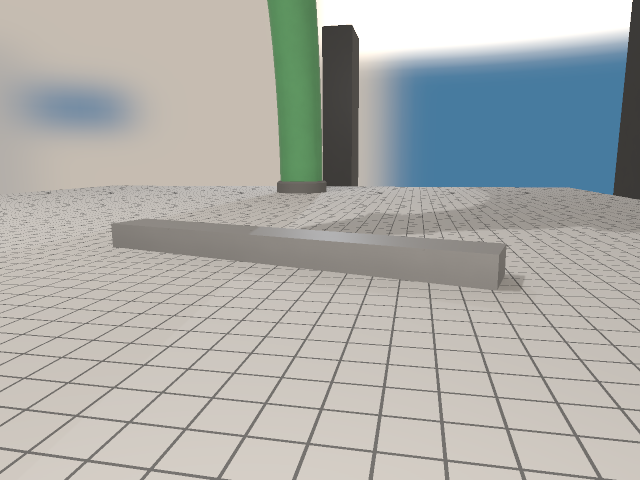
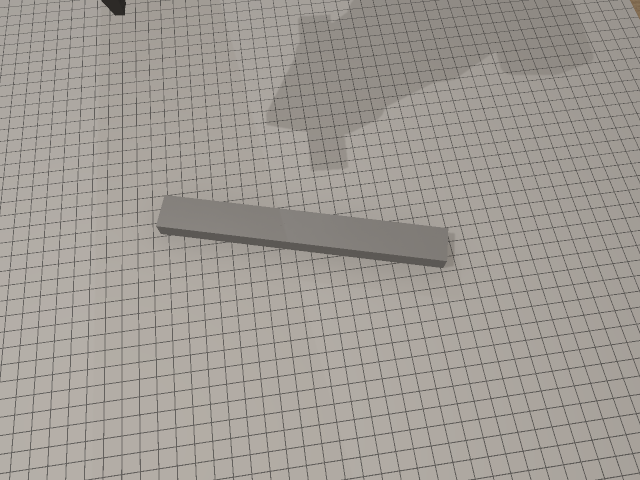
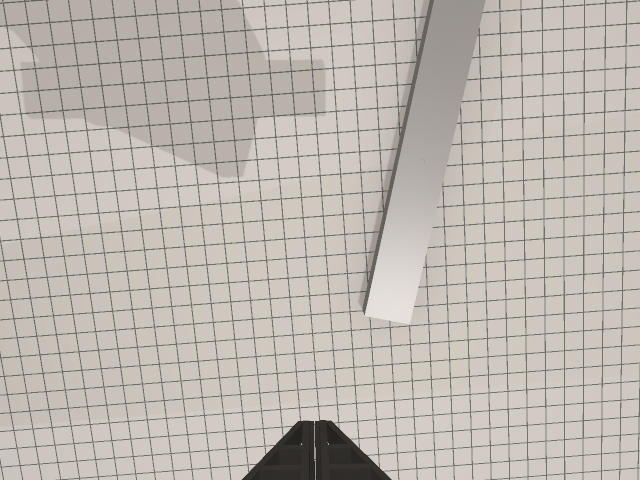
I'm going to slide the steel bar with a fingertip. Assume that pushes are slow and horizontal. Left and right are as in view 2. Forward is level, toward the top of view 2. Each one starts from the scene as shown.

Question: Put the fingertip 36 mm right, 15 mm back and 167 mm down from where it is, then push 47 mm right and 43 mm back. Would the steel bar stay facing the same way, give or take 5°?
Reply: No.

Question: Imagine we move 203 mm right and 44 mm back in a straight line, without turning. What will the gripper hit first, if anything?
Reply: Nothing

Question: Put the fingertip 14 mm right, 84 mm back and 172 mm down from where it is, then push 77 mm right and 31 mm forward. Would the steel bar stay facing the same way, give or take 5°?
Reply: No
